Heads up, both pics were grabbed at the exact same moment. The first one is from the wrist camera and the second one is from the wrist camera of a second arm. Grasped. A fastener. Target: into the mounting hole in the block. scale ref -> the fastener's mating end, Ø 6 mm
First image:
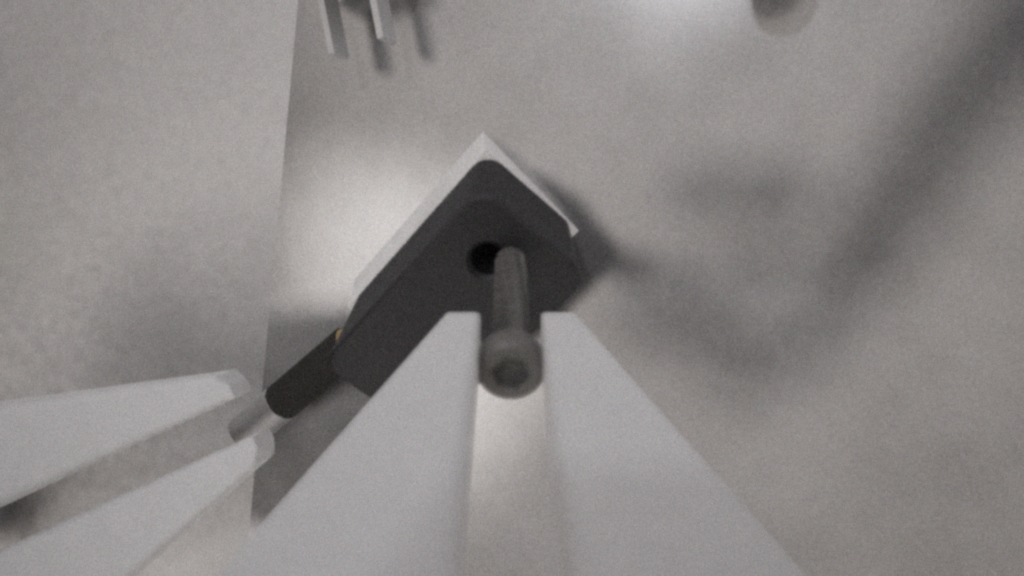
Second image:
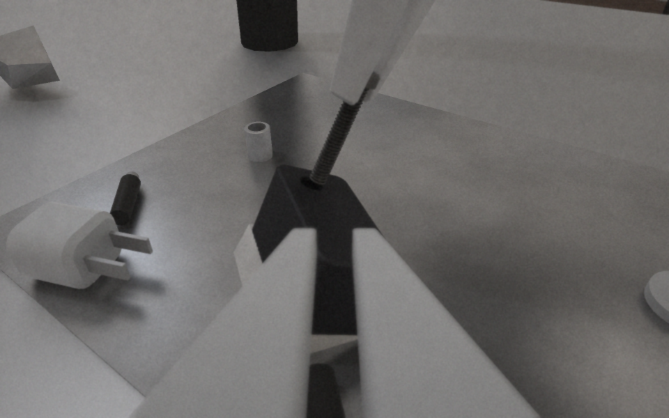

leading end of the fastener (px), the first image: (510, 261)
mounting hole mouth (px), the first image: (487, 260)
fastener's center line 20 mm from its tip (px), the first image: (510, 309)
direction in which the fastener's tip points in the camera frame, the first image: [0.00, -0.42, 0.91]
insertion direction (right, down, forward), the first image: [0.00, -0.42, 0.91]
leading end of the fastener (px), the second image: (317, 180)
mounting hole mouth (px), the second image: (311, 183)
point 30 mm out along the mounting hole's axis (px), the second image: (348, 99)
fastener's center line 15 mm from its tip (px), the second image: (335, 140)
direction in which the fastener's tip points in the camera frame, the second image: [-0.39, 0.81, 0.44]
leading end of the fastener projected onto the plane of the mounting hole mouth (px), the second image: (317, 180)
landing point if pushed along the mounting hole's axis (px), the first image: (510, 260)

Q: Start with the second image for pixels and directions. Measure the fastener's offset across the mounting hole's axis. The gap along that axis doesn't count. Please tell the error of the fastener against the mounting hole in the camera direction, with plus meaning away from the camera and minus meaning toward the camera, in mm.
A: +4.1 mm

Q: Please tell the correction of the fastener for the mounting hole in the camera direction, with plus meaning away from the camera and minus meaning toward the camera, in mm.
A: -4.1 mm

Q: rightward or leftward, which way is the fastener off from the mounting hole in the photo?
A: rightward
